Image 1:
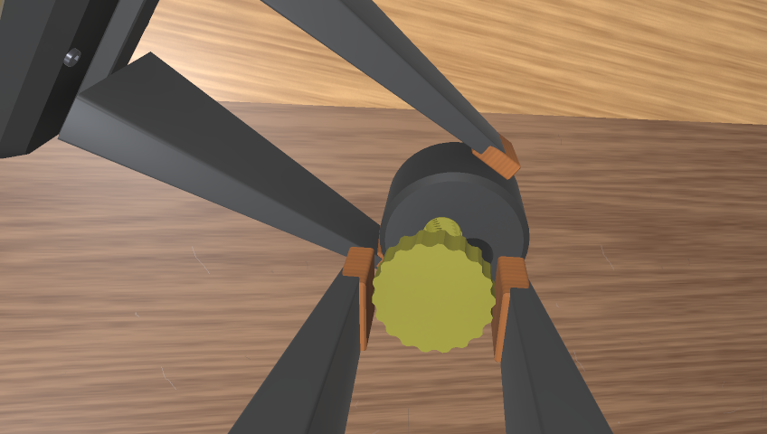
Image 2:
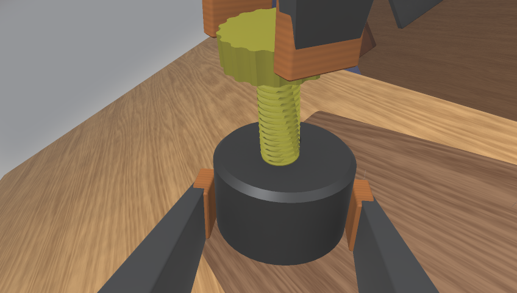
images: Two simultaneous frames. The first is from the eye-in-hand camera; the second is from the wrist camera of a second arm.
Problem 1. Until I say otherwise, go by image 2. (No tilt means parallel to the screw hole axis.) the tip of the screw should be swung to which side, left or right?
left

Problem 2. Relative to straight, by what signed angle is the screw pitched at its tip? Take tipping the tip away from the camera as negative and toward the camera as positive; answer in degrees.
-6°

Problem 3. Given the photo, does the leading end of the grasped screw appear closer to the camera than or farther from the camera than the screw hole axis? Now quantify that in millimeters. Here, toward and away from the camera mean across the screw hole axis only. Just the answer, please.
12.5 mm closer

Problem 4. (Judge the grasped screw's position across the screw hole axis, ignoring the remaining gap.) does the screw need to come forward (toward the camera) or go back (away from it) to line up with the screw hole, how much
back, 12.5 mm
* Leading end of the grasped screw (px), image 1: (442, 234)
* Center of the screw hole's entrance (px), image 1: (472, 255)
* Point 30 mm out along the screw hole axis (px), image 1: (476, 317)
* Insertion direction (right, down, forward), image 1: [0.12, -0.47, 0.88]
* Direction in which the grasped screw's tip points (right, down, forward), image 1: [0.16, -0.36, 0.92]
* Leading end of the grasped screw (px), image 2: (280, 154)
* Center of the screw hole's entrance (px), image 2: (283, 138)
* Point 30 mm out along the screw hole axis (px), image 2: (288, 51)
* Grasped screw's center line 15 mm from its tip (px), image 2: (279, 113)
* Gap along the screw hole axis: 1.9 mm
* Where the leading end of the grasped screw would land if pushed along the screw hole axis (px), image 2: (279, 159)
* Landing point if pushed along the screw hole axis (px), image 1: (442, 231)

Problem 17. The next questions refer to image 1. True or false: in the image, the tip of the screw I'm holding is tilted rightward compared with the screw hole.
True

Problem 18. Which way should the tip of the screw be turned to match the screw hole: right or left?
Left
